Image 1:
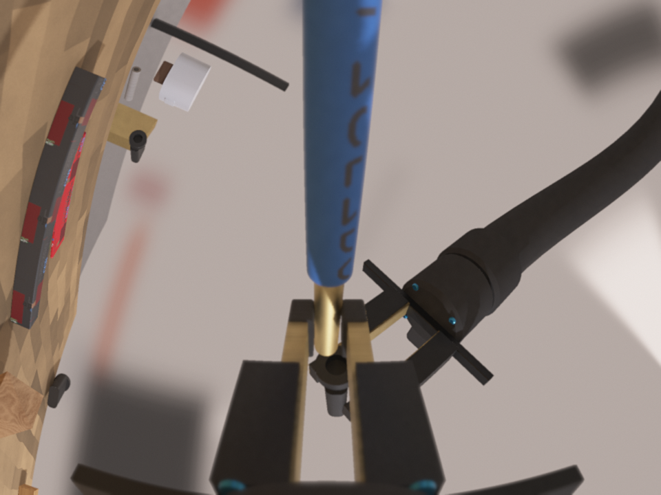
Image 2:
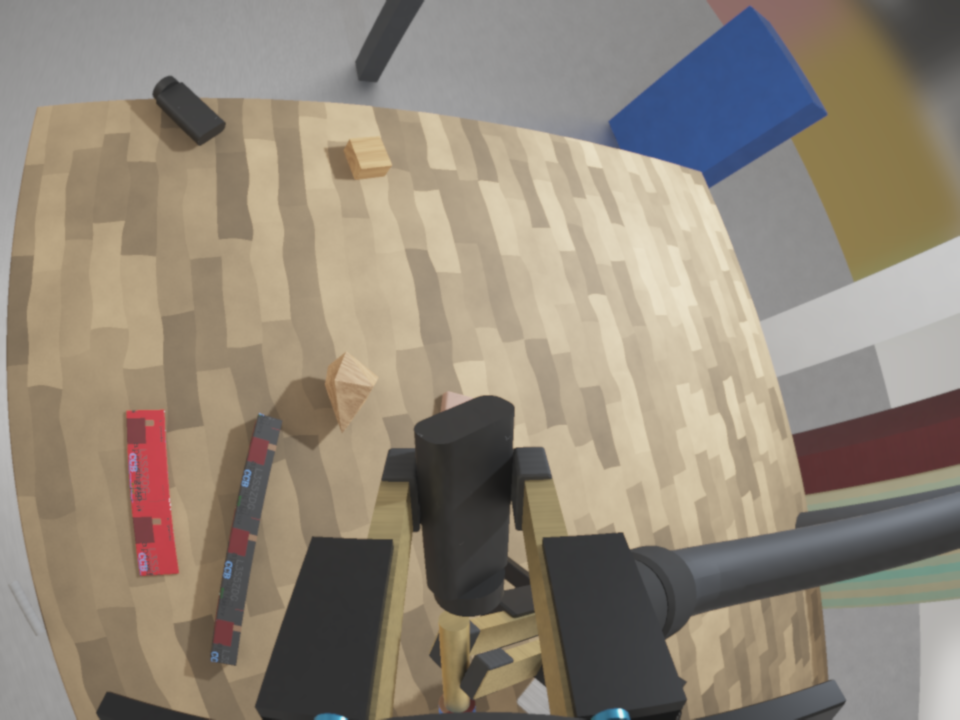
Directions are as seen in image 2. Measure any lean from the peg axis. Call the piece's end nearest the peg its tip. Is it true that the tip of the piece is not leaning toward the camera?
Yes

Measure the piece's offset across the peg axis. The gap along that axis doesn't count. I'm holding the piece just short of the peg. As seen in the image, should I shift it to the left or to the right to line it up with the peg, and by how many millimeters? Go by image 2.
To the left, 4.9 mm

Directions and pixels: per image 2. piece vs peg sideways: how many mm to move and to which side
4.9 mm, left

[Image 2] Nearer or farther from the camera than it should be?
nearer

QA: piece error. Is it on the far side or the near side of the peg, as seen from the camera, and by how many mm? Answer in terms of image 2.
Near side, 3.5 mm
